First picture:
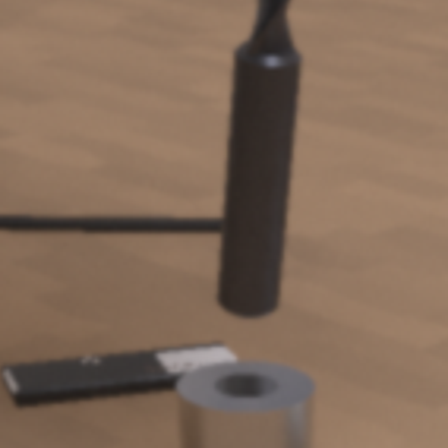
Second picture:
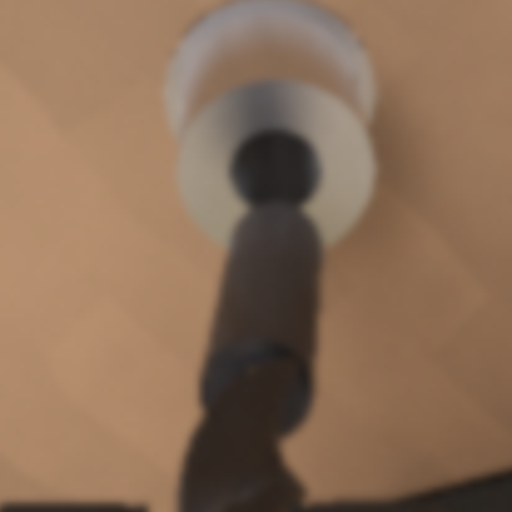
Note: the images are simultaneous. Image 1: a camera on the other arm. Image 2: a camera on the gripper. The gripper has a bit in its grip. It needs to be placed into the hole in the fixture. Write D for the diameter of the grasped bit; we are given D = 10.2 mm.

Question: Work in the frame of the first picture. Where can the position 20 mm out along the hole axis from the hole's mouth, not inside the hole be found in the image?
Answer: [246, 267]
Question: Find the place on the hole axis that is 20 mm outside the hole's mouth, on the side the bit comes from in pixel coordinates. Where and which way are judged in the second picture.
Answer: [281, 246]
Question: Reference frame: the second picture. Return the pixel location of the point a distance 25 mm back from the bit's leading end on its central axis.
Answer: [265, 325]
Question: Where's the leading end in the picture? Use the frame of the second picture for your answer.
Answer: [276, 244]
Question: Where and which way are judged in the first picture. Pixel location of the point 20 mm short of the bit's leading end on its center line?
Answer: [257, 191]
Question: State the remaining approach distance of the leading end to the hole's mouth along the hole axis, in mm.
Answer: 12.3 mm
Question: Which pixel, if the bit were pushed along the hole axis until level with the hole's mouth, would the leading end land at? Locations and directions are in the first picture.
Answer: [247, 377]
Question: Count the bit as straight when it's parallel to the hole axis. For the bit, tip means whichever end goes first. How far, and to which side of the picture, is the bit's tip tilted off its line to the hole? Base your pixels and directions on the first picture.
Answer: 4° to the left
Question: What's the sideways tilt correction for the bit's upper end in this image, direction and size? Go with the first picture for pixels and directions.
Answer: Left, 4°
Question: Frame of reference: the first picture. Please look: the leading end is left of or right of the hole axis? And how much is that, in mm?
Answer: 0.2 mm right
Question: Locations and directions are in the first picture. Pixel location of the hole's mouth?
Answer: [246, 385]
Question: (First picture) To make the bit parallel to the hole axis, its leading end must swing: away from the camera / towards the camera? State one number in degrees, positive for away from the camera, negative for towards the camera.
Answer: -7
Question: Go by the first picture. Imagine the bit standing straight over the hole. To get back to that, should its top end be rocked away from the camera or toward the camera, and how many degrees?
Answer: Away from the camera, 7 degrees.
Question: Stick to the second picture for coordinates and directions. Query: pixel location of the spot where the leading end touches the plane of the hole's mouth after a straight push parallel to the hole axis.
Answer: [273, 198]
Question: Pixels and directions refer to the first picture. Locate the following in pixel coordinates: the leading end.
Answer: [247, 307]
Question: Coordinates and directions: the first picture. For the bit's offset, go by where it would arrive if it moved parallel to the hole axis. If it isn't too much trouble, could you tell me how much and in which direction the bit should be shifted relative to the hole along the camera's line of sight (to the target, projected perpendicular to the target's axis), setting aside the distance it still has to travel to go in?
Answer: 3.4 mm toward the camera
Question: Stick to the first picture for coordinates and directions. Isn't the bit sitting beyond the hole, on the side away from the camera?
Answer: Yes
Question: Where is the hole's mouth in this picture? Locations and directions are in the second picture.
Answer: [275, 172]
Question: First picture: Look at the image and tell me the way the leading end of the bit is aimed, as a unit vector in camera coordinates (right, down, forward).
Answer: [-0.10, 0.81, 0.58]
